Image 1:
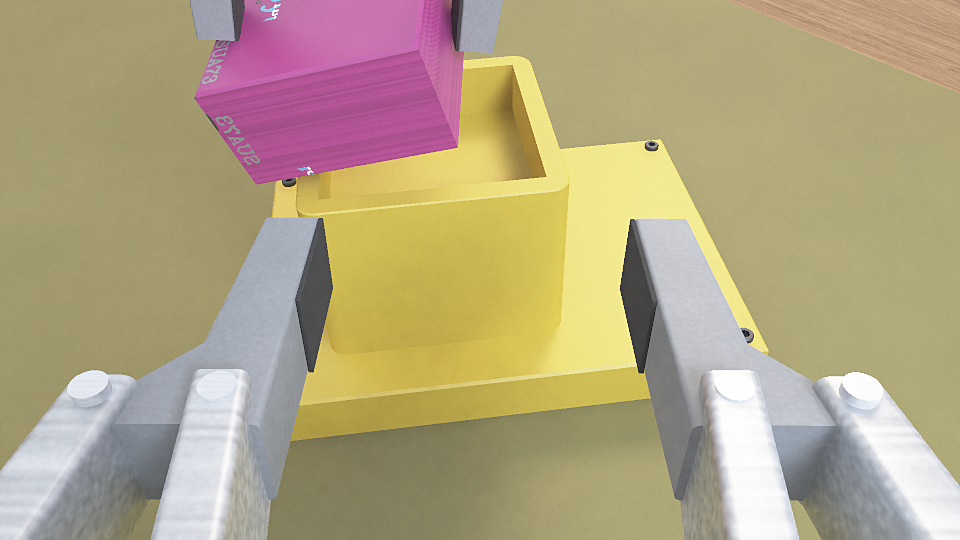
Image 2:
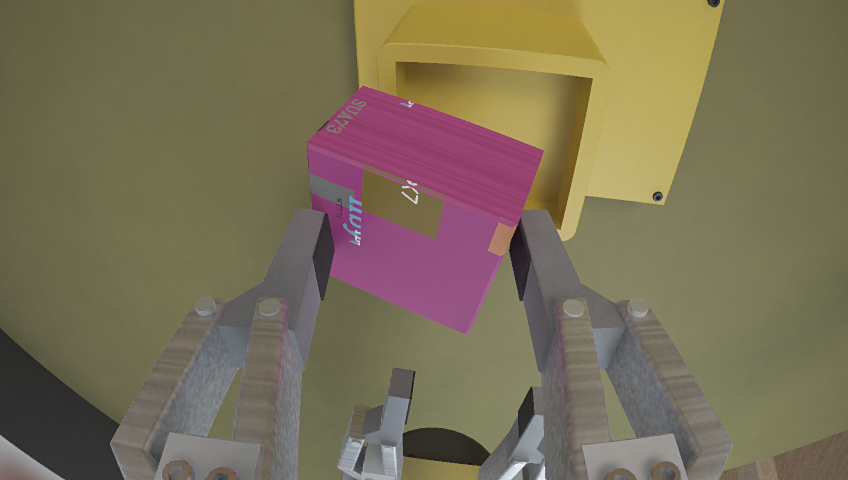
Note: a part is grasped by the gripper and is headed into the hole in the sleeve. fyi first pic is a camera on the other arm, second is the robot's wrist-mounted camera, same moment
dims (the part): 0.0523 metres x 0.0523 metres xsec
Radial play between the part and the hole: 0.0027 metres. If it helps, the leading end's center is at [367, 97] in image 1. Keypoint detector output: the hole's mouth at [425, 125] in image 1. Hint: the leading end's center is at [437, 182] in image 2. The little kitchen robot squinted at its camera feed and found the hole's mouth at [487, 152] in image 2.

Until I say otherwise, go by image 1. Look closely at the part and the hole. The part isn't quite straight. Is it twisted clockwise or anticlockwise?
clockwise
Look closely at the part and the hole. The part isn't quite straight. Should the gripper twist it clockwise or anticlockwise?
anticlockwise
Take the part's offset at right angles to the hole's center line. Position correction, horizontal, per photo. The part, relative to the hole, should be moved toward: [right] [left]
Right
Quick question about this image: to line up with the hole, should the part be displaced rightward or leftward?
It should be displaced rightward.
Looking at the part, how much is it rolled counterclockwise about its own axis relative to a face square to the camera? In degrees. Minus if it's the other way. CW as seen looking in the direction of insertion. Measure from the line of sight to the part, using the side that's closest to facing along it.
-23
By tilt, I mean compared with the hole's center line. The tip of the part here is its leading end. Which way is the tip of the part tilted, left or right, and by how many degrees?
Right, 15 degrees
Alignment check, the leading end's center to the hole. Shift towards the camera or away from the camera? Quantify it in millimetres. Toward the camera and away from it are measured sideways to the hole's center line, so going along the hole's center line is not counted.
away, 4 mm
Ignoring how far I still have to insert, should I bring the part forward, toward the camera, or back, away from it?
I should bring it back.
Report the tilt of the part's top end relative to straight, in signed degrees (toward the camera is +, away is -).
+6°
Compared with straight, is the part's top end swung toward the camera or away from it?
The top end is swung toward the camera.
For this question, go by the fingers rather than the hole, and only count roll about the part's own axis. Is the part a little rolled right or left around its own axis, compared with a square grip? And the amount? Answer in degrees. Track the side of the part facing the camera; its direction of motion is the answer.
left, 8°
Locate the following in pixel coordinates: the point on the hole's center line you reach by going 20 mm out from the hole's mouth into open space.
[419, 59]
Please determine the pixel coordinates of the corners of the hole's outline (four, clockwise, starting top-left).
[323, 81], [512, 64], [546, 176], [318, 199]
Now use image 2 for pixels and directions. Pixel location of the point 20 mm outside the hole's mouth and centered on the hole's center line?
[485, 188]
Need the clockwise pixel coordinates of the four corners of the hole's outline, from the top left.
[395, 61], [593, 78], [560, 229], [400, 214]
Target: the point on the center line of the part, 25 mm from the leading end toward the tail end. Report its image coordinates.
[403, 239]
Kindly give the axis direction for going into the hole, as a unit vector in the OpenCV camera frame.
[0.14, -0.66, 0.74]
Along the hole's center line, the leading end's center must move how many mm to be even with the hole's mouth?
13 mm
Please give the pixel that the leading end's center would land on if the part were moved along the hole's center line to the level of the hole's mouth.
[441, 160]
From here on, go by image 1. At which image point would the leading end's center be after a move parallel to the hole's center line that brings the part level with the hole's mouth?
[373, 139]
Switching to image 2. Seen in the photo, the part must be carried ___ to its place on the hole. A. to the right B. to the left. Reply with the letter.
A
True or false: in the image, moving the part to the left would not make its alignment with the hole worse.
False
